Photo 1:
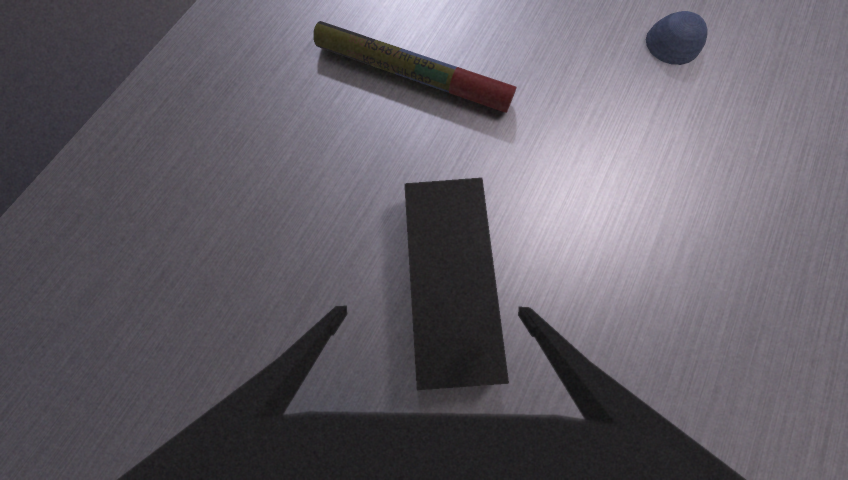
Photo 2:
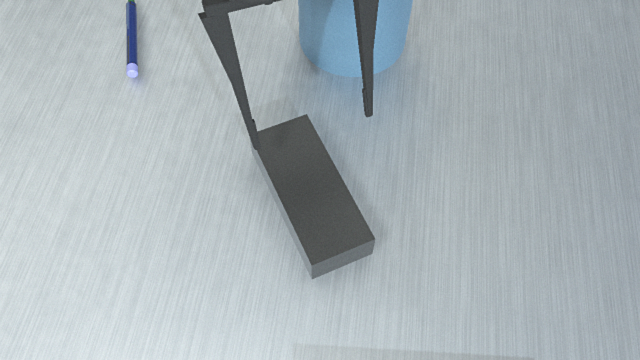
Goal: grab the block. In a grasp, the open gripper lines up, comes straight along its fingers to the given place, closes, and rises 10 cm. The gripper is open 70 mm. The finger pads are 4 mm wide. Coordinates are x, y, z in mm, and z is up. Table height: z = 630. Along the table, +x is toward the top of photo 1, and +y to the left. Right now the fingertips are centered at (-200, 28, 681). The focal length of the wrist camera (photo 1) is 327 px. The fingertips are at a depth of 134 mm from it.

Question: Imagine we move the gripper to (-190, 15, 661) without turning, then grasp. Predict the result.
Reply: The fingers miss it, and close on air.
